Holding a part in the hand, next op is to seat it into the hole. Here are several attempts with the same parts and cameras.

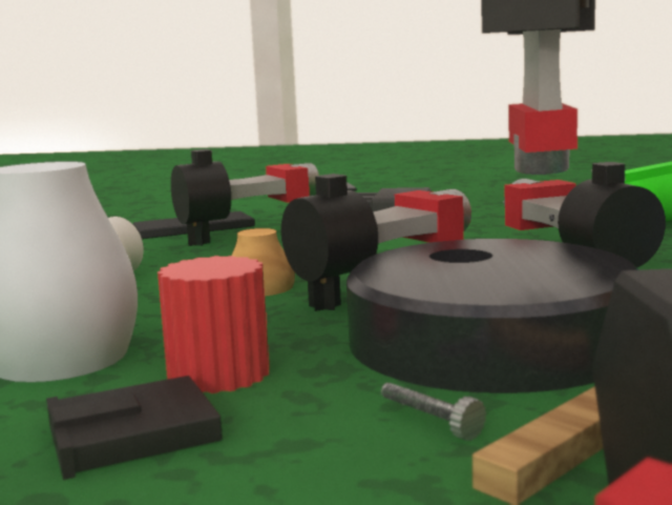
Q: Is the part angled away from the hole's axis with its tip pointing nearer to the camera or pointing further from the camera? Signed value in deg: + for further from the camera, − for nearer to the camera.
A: 4

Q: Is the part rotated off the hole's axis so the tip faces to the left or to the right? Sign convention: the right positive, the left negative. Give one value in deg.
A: 1

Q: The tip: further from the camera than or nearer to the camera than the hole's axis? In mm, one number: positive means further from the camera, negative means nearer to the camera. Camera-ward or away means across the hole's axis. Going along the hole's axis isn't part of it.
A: 17.8

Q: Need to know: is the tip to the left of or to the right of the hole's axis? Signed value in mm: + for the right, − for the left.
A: 20.0

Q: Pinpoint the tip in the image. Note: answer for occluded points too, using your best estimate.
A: (541, 169)

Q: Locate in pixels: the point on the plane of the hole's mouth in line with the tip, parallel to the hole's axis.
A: (541, 240)

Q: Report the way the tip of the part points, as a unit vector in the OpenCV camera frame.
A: [0.07, 0.96, 0.27]

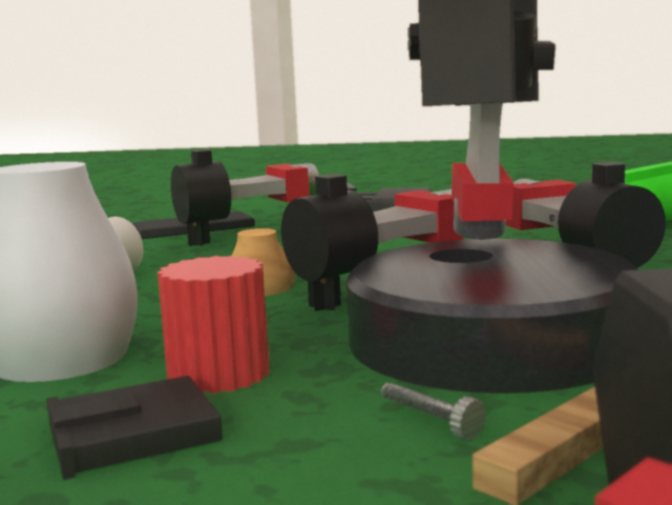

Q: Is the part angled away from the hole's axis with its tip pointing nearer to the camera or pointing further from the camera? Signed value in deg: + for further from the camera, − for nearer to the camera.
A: 9

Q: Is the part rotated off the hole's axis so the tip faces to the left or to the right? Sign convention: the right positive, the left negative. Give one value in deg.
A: -3

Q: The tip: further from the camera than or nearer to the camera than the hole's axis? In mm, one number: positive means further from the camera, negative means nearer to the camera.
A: 20.8

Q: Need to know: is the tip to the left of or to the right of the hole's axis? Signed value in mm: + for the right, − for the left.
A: 4.7

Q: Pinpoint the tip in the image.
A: (479, 230)

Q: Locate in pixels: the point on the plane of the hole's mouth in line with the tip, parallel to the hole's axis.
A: (479, 238)

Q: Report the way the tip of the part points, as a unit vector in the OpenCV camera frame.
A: [0.01, 0.93, 0.37]

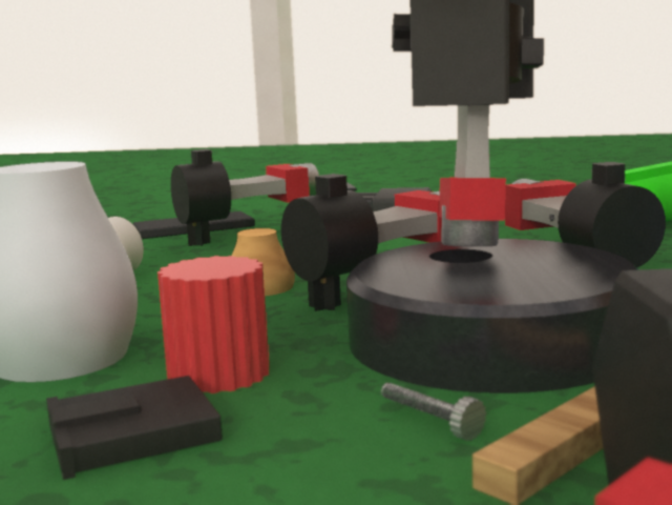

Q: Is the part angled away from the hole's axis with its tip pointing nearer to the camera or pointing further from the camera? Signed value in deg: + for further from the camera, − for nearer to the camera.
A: -8

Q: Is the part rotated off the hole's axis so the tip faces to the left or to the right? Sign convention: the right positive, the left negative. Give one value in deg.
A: -2

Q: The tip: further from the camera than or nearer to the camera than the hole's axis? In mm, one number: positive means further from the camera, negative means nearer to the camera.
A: -0.9

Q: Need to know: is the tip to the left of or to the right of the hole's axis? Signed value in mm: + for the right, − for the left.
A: 2.2

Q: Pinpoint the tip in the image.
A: (469, 244)

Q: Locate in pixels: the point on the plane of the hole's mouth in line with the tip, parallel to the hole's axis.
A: (469, 256)

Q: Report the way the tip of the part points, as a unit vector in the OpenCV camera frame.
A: [-0.01, 1.00, 0.07]
